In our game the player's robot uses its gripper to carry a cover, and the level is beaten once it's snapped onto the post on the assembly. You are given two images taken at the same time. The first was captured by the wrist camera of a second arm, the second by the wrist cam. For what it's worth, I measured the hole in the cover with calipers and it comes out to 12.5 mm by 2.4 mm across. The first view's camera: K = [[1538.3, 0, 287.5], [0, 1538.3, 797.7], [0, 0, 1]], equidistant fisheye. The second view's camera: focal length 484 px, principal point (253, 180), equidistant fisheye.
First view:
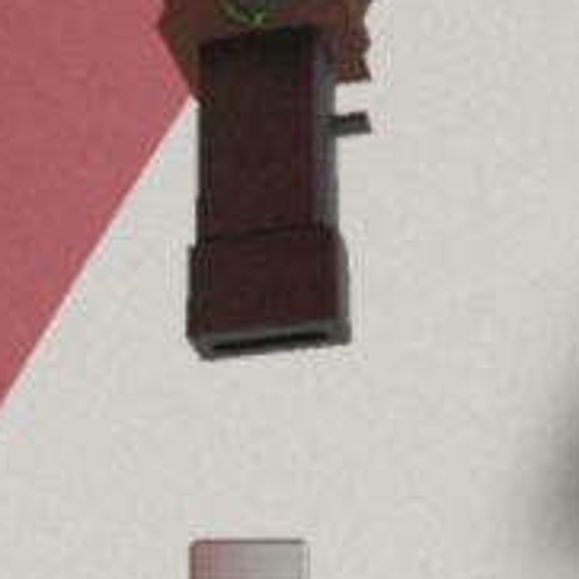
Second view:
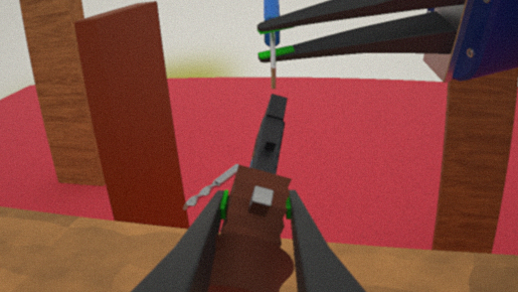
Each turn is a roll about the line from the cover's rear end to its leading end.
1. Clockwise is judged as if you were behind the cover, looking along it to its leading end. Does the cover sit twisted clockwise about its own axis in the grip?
yes
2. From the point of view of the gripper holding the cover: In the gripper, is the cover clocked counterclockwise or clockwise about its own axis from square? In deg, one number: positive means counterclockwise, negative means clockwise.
-14
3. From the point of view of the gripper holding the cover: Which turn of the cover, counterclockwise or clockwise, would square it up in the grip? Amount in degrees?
14 degrees counterclockwise
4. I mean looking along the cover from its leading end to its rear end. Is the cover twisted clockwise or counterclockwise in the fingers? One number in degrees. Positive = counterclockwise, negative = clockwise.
14
